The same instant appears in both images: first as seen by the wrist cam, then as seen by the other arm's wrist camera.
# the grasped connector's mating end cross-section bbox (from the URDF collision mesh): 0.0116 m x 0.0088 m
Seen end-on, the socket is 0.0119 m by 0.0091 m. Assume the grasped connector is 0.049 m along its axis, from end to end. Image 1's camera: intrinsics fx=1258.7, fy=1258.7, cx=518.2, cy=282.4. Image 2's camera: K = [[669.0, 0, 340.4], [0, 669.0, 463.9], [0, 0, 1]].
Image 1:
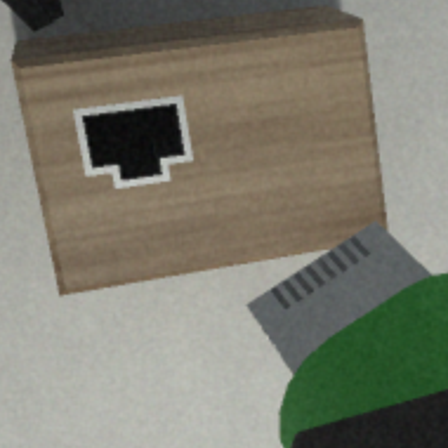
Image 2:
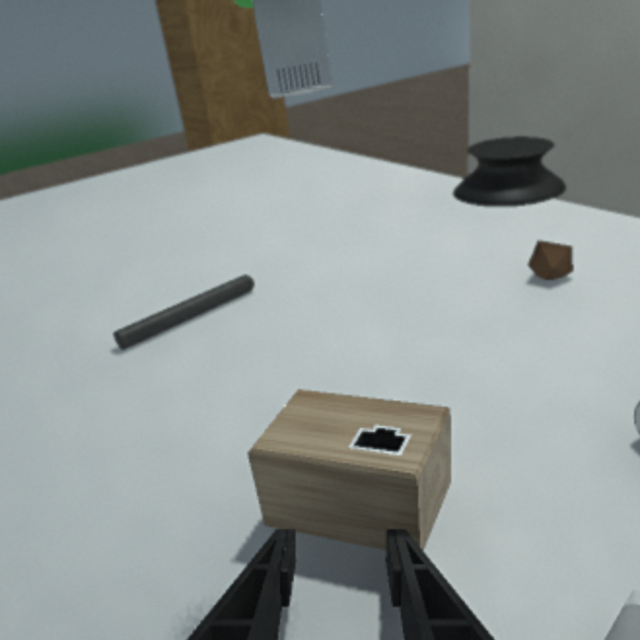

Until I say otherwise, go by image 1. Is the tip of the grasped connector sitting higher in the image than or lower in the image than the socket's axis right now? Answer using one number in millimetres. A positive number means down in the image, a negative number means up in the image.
-0.3
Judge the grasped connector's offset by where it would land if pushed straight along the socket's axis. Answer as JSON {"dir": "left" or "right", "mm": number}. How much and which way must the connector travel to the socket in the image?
{"dir": "left", "mm": 9.9}
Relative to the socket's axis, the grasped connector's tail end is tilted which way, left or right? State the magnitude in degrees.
8° right
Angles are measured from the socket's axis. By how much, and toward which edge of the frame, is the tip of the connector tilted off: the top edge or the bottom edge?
9° toward the top edge
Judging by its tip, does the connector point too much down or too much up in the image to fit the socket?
up
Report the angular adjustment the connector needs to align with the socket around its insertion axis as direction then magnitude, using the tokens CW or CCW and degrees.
CW 23
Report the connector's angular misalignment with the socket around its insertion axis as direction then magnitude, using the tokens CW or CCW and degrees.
CCW 23
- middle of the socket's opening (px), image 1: [134, 135]
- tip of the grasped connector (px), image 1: [330, 292]
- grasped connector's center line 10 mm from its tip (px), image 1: [378, 349]
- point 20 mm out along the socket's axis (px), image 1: [144, 164]
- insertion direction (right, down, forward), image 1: [-0.34, -0.27, 0.90]
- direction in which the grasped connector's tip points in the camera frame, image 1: [-0.46, -0.40, 0.79]
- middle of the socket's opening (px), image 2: [379, 441]
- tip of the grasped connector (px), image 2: [301, 91]
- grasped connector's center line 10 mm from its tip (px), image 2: [291, 29]
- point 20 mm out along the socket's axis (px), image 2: [374, 372]
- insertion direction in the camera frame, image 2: [0.10, 0.79, 0.61]
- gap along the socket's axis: 78.4 mm
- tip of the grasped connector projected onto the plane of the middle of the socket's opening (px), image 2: [344, 434]
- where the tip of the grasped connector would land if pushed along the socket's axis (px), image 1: [211, 129]
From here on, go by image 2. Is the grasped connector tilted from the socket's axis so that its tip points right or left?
right
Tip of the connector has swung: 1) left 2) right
2
